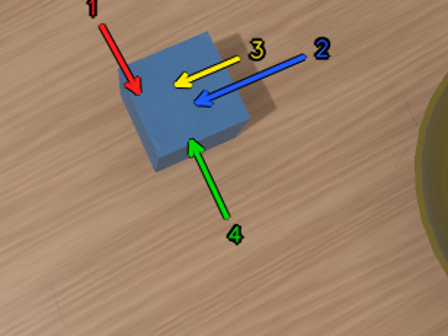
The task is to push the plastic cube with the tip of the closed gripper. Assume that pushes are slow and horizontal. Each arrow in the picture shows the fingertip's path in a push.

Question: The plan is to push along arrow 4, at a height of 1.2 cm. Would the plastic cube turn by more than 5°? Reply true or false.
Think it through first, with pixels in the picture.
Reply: The push goes from (226, 216) to (191, 141).
In the picture, it goes mostly up.
The center of mass is at (180, 105). Projected to the push's height, it's at (178, 110).
The push's line passes through the center of mass.
Pushing up, through the center of mass, slides it with almost no turn.
Answer: false
